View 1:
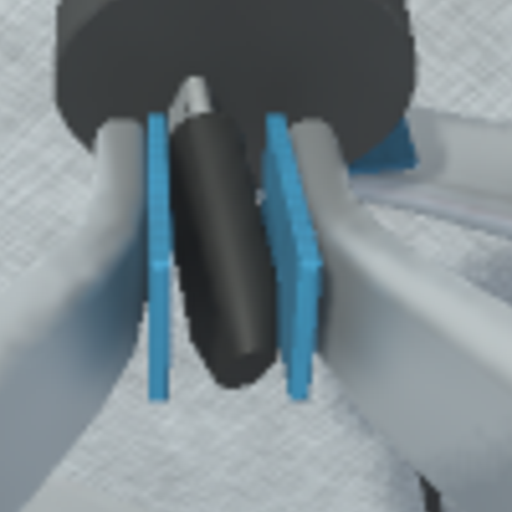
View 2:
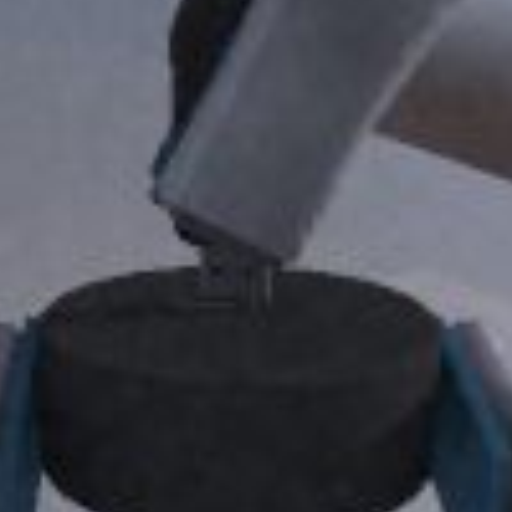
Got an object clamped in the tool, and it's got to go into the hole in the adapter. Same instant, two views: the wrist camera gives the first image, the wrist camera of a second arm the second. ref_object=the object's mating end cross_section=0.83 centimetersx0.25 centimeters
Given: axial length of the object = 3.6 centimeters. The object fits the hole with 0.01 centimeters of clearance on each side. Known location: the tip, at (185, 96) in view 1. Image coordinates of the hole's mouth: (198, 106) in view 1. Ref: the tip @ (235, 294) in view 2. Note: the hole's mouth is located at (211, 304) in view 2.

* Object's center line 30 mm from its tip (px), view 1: (235, 320)
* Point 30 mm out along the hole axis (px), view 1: (205, 326)
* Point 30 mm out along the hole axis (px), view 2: (213, 32)
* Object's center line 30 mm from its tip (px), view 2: (232, 32)
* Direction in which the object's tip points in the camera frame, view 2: [0.03, 0.93, 0.36]
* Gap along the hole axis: 0.7 mm
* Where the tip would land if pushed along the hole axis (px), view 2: (235, 300)
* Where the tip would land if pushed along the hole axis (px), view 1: (185, 92)
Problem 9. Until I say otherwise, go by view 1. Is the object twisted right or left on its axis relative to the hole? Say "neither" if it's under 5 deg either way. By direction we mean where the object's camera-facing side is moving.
Right
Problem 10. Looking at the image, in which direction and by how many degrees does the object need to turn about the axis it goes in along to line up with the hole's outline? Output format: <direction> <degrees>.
counterclockwise 18
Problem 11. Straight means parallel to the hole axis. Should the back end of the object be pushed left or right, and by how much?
Left, 9°
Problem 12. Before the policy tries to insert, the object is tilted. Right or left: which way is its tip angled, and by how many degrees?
Left, 9 degrees
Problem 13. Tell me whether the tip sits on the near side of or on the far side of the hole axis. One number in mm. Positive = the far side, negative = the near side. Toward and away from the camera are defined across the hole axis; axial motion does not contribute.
-2.8
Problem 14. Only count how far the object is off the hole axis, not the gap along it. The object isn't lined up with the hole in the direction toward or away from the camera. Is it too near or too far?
Too near
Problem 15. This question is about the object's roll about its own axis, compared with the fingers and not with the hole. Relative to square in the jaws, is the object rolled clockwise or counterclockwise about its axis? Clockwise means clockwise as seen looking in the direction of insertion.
Clockwise
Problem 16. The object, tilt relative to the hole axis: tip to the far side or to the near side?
Near side
